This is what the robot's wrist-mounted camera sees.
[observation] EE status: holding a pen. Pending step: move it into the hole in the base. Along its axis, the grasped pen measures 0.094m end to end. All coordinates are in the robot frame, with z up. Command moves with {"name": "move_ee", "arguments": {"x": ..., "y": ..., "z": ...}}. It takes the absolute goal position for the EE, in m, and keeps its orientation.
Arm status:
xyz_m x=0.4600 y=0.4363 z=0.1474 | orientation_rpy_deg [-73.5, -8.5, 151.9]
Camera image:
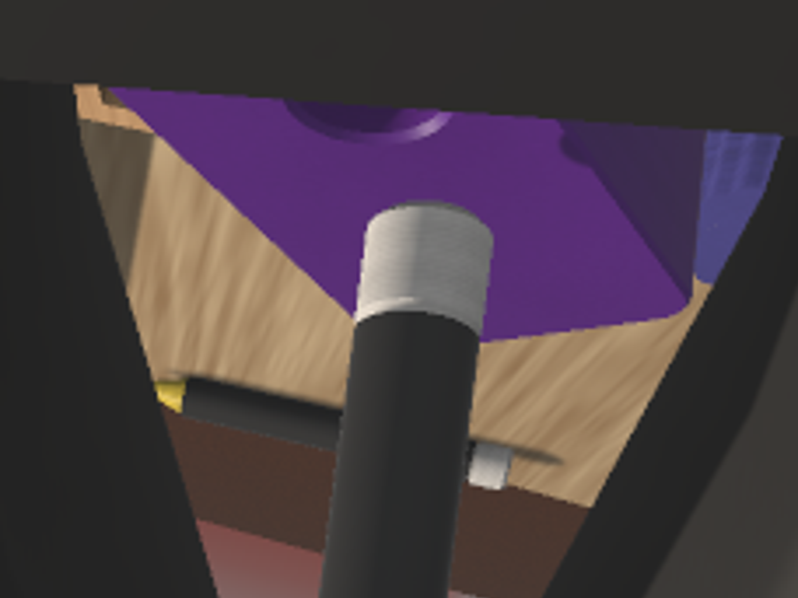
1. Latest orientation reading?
[-73.5, -8.5, 151.9]
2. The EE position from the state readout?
x=0.4600 y=0.4363 z=0.1474
